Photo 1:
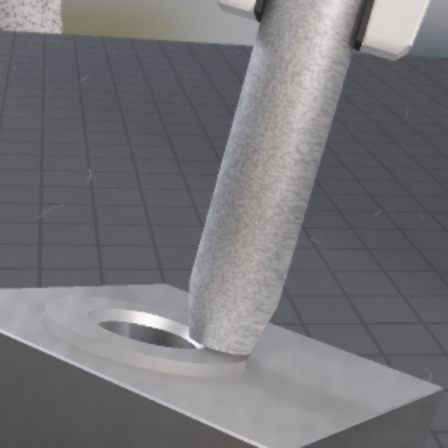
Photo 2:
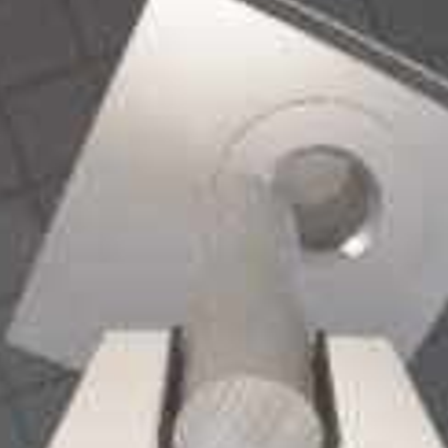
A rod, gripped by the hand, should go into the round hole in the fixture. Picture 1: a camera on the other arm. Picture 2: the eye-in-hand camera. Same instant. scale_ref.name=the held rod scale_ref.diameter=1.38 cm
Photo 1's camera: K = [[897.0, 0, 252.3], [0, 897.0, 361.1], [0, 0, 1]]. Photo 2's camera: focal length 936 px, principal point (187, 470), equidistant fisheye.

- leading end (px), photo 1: (219, 344)
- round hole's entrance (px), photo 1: (149, 327)
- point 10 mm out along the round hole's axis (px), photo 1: (164, 265)
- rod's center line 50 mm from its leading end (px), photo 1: (313, 12)
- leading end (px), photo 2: (246, 206)
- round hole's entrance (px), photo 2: (319, 206)
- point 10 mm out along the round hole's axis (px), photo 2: (326, 228)
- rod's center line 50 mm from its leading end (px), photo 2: (247, 378)
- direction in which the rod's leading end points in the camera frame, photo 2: [0.05, -0.59, 0.80]
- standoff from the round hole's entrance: 0 mm
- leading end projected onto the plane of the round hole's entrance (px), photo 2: (246, 205)
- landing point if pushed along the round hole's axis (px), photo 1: (218, 346)

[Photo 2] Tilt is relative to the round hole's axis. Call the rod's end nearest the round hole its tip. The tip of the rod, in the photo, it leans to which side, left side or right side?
right

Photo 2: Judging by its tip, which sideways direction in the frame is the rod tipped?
Right

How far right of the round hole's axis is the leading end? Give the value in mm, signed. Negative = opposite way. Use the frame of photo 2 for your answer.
-11

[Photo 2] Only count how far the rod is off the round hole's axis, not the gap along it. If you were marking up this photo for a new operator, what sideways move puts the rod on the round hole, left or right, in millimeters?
Right, 11 mm

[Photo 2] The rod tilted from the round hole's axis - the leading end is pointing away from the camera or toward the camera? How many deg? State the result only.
toward, 2°
